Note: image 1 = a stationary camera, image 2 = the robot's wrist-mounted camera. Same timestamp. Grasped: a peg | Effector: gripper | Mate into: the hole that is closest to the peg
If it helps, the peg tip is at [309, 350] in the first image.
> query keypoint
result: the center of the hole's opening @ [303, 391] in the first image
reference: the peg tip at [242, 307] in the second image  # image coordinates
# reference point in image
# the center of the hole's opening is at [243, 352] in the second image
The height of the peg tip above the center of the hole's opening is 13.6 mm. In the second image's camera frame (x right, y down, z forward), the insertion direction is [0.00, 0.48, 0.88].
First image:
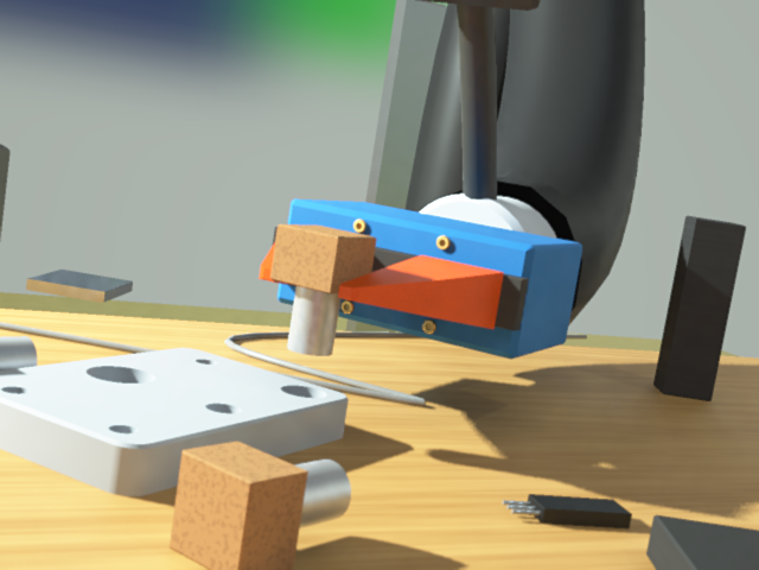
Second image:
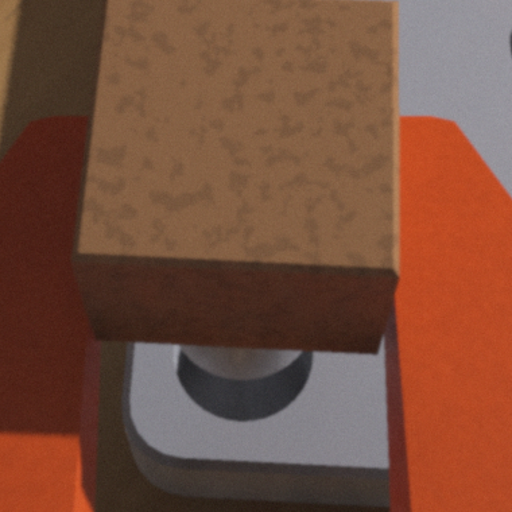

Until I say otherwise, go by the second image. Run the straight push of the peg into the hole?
Yes. It's lined up and straight, so push it straight in.
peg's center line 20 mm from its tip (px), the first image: [319, 289]
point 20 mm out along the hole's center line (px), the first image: [312, 331]
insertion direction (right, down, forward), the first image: [-0.15, 0.98, 0.13]
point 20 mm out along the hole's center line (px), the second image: [243, 284]
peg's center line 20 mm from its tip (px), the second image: [242, 226]
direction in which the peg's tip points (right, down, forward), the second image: [0.00, 0.47, 0.88]
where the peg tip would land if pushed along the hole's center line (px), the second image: [242, 352]
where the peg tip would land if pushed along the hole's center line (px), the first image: [303, 391]
